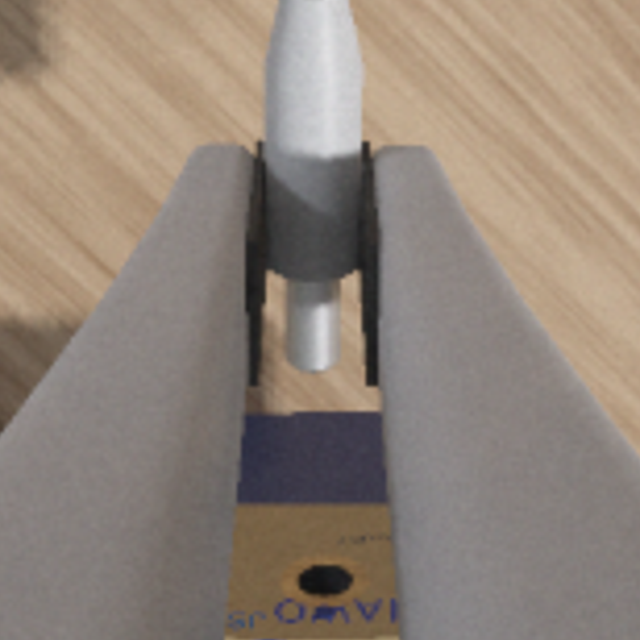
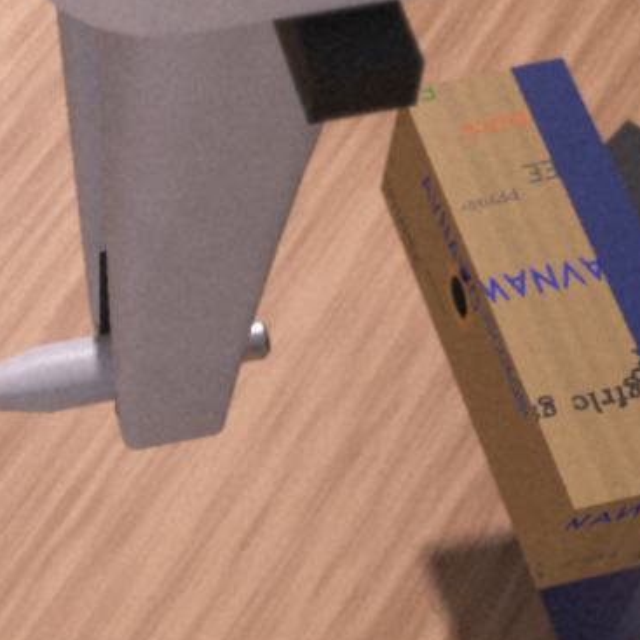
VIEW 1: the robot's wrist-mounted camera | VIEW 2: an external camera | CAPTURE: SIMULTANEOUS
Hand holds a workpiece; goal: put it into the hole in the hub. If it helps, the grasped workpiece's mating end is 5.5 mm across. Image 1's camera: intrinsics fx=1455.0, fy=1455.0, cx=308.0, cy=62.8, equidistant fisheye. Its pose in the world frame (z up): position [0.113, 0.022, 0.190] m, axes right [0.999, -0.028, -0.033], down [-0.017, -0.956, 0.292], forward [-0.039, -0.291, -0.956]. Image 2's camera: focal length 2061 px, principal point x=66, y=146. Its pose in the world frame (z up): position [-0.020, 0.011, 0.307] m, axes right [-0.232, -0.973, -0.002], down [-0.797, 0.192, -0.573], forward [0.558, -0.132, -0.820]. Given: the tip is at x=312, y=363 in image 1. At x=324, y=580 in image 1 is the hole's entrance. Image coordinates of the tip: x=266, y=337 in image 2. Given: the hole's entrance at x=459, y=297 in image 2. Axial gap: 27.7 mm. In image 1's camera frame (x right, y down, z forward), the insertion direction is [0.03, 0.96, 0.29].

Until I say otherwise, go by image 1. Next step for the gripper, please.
Move the workpiece 0.6 mm right and 1.1 mm to the far side. Then push it straight in.
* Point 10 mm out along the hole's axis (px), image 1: x=322, y=505
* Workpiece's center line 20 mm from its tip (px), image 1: x=313, y=173
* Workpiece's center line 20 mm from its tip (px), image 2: x=121, y=364
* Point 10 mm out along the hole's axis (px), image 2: x=389, y=311
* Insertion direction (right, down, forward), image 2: [0.97, -0.19, 0.13]
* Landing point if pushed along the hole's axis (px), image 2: x=461, y=296
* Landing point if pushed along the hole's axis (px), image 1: x=319, y=587

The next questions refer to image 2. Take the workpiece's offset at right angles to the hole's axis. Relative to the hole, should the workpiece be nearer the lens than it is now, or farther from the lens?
Farther
